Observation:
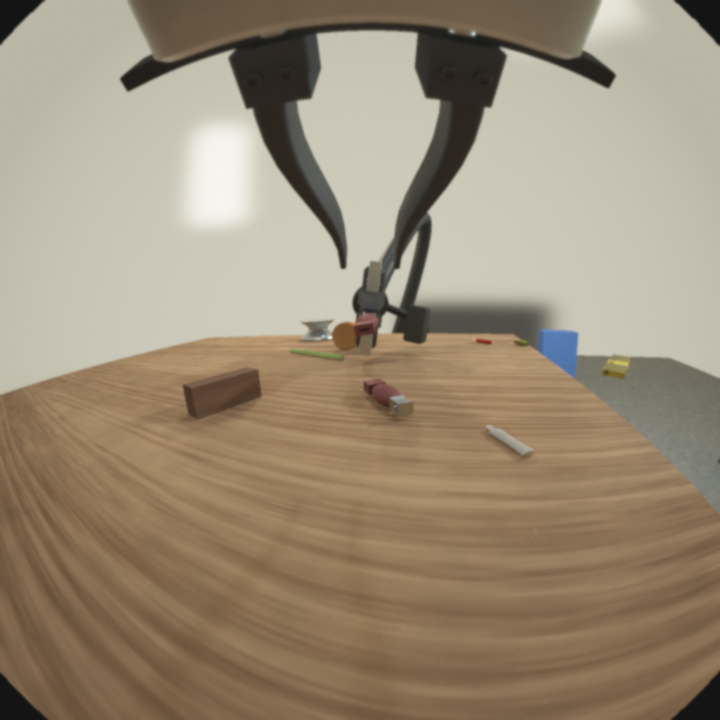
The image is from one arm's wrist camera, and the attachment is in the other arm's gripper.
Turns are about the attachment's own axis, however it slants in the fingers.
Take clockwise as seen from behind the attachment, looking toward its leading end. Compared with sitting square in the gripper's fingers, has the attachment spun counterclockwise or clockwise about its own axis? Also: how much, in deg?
Clockwise, 17°
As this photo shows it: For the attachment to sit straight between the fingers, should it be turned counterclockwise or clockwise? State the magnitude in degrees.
Clockwise, 17°
